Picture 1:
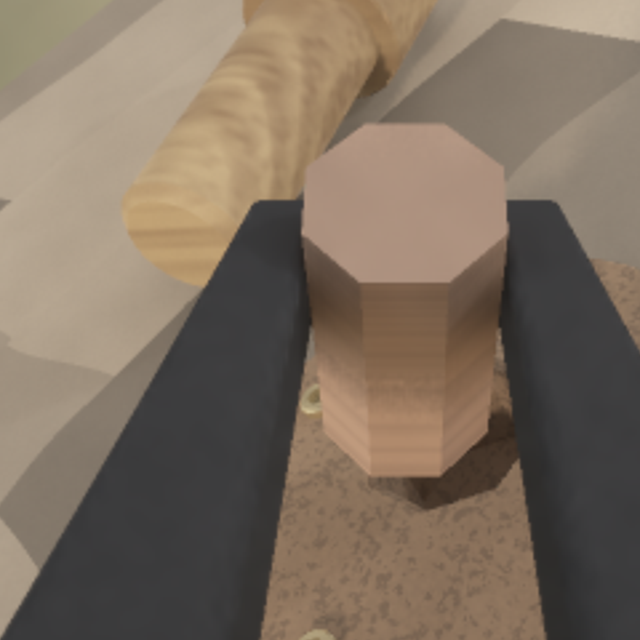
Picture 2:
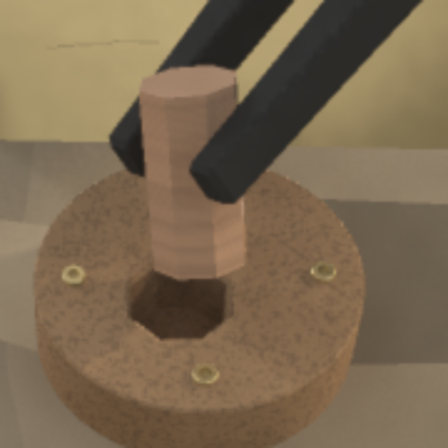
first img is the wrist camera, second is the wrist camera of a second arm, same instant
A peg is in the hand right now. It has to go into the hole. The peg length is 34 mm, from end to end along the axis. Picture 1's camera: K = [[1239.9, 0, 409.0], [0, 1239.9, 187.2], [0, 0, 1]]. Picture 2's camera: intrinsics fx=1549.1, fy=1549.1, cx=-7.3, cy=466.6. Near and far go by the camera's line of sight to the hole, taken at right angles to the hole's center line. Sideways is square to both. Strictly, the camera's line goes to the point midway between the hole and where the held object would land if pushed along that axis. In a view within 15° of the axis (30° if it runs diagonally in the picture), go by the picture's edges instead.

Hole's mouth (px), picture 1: (450, 427)
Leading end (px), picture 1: (405, 402)
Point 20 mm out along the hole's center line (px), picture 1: (374, 304)
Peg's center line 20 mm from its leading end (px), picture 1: (405, 293)
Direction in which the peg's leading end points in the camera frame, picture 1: [0.00, 0.62, 0.78]
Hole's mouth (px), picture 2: (179, 298)
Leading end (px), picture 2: (200, 260)
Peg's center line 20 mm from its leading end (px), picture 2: (193, 156)
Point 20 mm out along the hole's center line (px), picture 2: (184, 227)
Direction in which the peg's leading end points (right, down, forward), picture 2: [0.13, 0.85, 0.51]
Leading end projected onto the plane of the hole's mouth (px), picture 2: (197, 291)
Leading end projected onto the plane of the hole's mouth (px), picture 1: (440, 456)
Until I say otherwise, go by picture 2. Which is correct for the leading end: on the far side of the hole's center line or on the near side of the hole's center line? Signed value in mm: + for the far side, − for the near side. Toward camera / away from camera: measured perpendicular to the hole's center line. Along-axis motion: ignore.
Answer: 1.8
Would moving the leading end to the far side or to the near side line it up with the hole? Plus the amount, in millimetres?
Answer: Near side, 1.8 mm
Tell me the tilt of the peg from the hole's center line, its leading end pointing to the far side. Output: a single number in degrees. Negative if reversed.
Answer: -26
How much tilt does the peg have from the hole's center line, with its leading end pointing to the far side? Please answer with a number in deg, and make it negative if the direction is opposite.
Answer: -26
